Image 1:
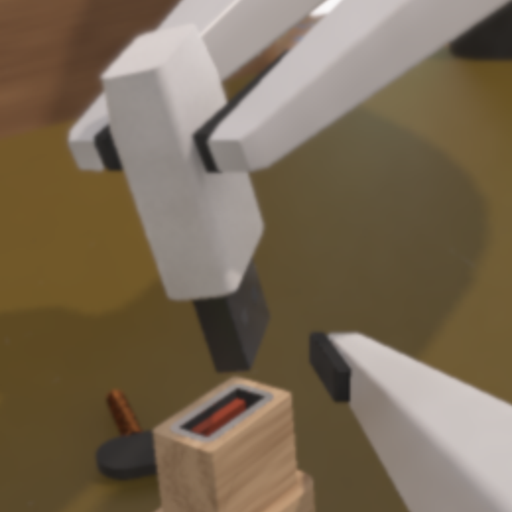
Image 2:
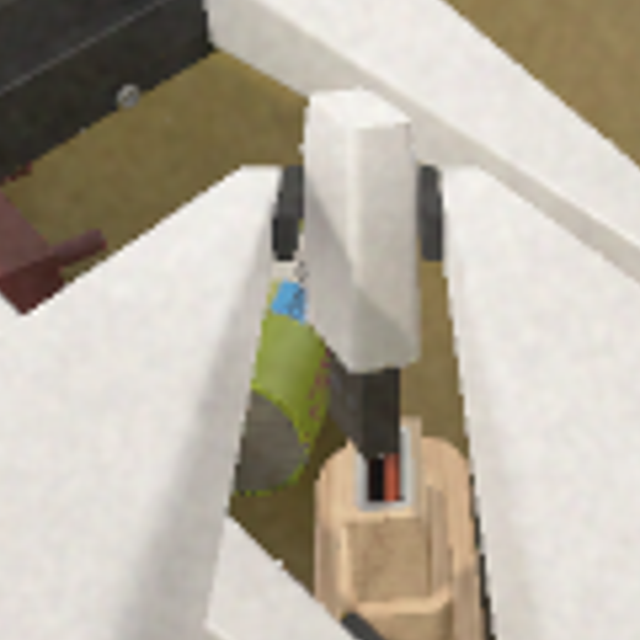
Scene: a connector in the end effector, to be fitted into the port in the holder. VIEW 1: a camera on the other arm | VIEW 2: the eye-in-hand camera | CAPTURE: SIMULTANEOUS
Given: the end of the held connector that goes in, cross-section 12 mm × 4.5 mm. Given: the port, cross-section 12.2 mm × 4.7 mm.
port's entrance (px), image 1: [223, 412]
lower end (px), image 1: [244, 345]
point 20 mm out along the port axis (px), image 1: [208, 265]
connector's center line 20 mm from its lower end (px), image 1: [199, 206]
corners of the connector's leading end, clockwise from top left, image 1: [239, 320], [271, 317], [250, 372], [216, 374]
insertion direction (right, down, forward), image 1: [0.12, 0.95, 0.30]
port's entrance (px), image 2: [383, 467]
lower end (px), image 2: [363, 433]
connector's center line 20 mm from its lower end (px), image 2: [360, 274]
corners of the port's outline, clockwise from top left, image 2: [364, 434], [402, 431], [404, 502], [364, 505]
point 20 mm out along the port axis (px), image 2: [367, 333]
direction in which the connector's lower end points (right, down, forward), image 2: [0.01, 0.98, 0.21]
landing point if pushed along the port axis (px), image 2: [370, 488]
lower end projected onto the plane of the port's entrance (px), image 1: [249, 404]
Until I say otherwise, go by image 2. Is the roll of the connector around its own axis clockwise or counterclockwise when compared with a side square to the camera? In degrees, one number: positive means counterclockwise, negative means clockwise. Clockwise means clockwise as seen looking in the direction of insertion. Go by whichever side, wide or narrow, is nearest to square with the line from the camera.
21
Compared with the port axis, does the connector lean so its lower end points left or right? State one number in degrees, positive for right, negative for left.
-6
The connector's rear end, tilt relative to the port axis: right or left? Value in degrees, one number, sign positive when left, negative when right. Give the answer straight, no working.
-6
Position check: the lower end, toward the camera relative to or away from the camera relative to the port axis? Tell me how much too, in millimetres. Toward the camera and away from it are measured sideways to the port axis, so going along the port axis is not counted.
toward, 3.3 mm
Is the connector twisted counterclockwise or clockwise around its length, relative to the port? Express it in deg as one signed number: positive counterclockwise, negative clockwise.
22
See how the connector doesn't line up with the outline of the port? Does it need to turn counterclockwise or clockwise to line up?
clockwise
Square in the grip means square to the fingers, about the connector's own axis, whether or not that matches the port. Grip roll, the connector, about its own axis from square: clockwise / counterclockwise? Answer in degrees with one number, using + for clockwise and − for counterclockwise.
-21
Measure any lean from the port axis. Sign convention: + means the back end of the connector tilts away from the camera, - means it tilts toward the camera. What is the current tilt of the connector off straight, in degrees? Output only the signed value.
+11
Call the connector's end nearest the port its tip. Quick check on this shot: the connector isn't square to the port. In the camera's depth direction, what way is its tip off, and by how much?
Toward the camera, 11°
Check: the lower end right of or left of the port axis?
left
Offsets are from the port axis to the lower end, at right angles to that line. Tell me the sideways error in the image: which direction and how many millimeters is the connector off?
Left, 2.0 mm
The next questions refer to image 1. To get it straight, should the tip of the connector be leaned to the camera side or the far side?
Lean it 6° to the camera side.
